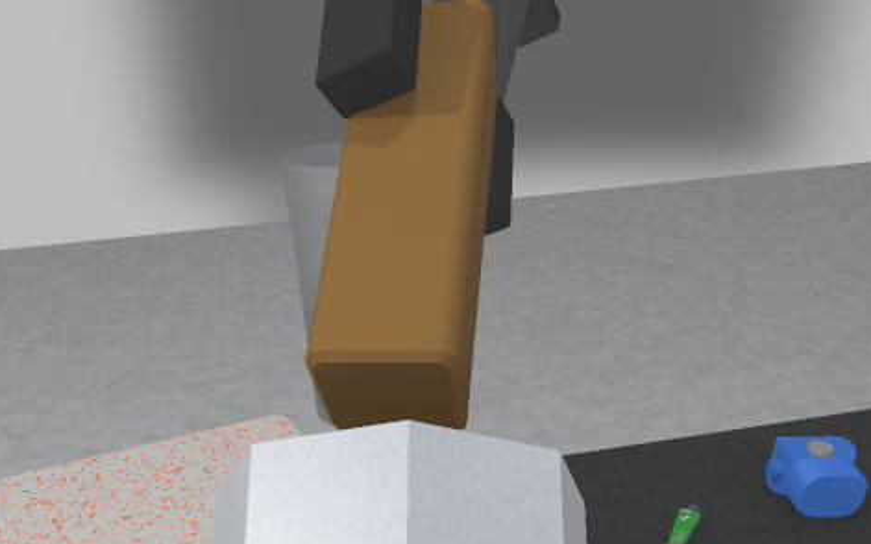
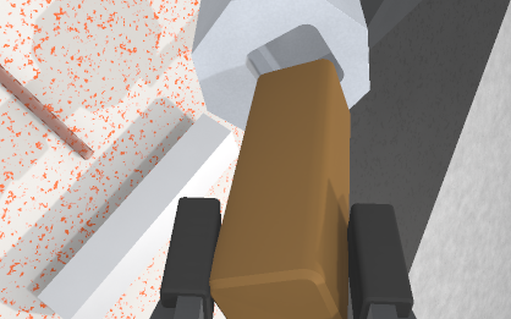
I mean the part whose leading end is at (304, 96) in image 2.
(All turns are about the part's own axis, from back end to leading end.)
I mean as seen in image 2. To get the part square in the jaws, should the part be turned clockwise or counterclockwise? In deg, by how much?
21.7 degrees clockwise

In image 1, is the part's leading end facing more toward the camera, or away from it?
Toward

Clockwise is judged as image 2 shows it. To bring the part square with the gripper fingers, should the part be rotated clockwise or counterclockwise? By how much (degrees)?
21.7 degrees clockwise

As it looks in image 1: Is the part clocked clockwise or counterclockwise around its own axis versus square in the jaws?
Clockwise

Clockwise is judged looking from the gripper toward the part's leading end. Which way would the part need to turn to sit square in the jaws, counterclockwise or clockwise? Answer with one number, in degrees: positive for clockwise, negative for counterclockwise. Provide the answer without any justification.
21.7

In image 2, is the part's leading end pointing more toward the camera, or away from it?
Away
